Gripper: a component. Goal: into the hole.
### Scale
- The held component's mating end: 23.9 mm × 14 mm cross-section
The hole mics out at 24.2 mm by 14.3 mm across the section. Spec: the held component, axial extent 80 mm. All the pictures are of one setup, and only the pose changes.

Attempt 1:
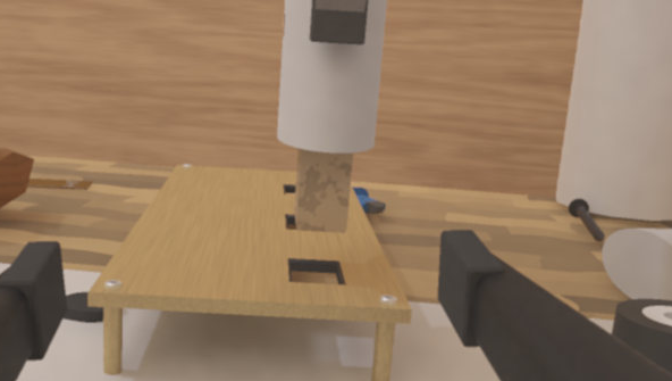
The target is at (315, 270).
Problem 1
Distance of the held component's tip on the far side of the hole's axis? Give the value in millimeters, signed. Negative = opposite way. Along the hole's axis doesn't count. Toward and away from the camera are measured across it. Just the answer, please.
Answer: 0.0

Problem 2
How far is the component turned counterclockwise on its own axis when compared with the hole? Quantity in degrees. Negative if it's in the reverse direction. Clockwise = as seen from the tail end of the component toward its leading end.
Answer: 0

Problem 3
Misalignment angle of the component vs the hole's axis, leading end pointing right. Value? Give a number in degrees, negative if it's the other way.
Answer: 0
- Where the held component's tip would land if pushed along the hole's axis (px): (315, 270)
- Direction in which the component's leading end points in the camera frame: [-0.06, 0.96, 0.27]
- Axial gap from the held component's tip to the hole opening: 14.6 mm

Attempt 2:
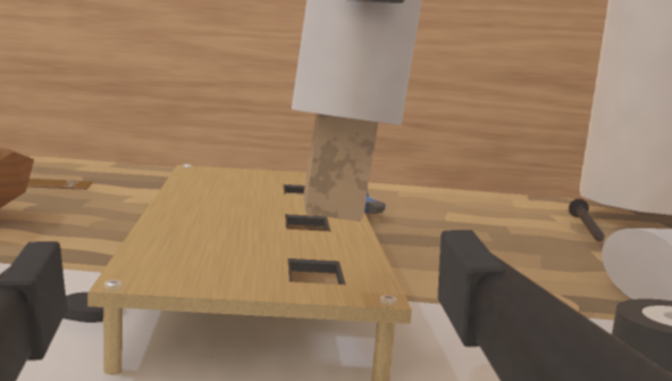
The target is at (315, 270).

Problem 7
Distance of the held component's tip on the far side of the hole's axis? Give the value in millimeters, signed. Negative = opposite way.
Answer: -29.3

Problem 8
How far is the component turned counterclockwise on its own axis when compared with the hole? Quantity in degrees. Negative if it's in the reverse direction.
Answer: -1

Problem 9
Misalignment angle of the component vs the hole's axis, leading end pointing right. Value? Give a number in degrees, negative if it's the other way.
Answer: -4
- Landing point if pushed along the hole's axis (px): (323, 301)
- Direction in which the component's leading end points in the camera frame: [-0.14, 0.97, 0.19]
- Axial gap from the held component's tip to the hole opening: 24.0 mm

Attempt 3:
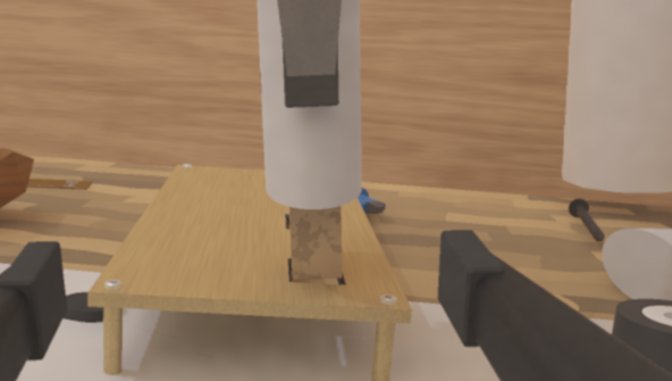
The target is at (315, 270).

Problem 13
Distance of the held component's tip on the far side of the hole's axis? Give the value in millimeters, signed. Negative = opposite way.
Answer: 0.0

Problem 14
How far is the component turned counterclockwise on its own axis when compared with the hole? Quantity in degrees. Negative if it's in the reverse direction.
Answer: 0

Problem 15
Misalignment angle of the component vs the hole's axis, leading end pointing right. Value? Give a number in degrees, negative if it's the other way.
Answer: 6
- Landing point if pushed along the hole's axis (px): (315, 270)
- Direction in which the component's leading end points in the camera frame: [0.04, 0.95, 0.31]
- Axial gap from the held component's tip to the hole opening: 1.3 mm

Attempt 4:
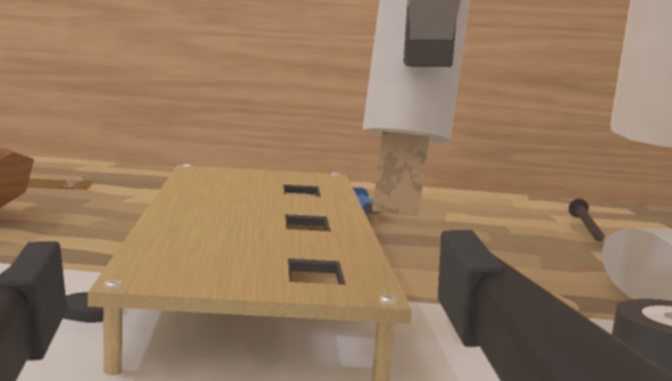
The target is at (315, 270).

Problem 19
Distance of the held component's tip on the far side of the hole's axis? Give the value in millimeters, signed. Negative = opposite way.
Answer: 23.9

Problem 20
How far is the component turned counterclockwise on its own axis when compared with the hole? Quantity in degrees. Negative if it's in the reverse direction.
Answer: -10

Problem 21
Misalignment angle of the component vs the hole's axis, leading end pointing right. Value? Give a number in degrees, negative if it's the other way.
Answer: -3
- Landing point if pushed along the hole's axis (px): (391, 257)
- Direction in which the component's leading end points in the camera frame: [-0.12, 0.99, 0.11]
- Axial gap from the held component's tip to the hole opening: 14.4 mm

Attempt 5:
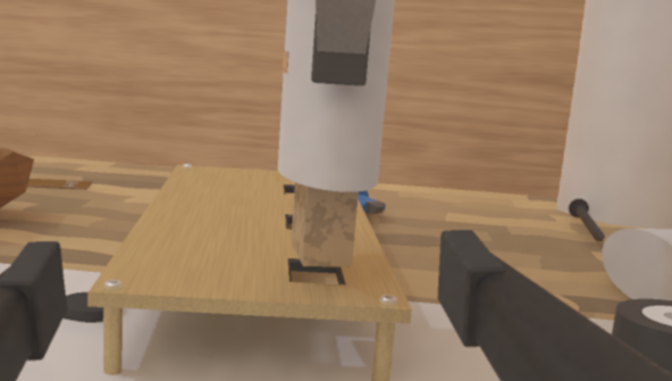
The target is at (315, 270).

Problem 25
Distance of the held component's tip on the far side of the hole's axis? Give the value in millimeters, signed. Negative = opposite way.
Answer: -1.7

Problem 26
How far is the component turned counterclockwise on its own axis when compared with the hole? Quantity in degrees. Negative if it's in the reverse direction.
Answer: 6

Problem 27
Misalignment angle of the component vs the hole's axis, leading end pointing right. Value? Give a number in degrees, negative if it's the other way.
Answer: 0
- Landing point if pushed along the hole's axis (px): (319, 272)
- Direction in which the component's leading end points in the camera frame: [-0.06, 0.96, 0.27]
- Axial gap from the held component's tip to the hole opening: 5.1 mm

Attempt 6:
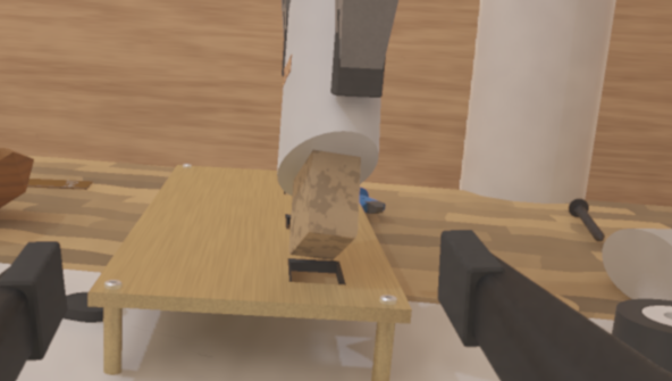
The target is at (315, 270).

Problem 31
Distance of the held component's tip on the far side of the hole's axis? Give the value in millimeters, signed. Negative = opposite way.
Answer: -4.8

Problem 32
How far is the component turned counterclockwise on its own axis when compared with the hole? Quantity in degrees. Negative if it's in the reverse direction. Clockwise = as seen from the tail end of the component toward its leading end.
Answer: 10

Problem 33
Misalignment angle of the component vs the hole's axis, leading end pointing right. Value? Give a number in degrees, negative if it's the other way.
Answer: 1
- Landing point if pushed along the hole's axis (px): (319, 275)
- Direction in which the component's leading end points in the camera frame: [-0.07, 0.96, -0.28]
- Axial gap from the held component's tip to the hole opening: 8.6 mm

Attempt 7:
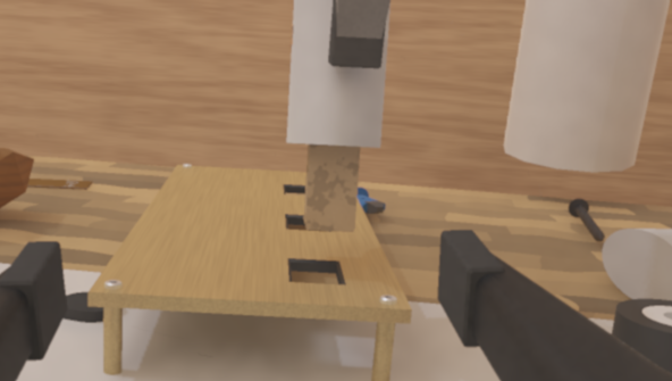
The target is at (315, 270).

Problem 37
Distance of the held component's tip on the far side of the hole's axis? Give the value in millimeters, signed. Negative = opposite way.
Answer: 5.2

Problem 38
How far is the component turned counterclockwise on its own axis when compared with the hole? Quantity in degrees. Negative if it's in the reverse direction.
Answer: -1

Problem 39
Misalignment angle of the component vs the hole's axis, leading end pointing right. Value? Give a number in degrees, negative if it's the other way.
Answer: 1
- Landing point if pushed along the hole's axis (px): (324, 266)
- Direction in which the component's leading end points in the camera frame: [-0.05, 0.99, 0.15]
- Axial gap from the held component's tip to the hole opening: 12.2 mm

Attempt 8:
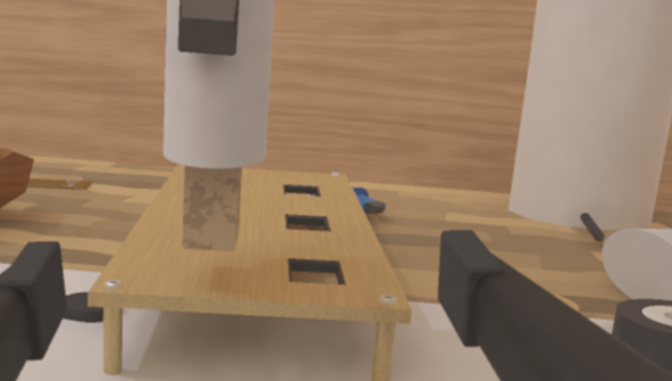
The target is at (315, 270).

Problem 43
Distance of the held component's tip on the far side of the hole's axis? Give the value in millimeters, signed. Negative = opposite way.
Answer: -12.9

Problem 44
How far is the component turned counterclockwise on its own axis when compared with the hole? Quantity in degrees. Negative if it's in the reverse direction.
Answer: 0

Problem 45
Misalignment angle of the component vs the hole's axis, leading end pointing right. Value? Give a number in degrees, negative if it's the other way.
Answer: 0
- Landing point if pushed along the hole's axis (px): (210, 277)
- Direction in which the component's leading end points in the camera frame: [-0.06, 0.96, 0.27]
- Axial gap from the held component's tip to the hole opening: 10.8 mm
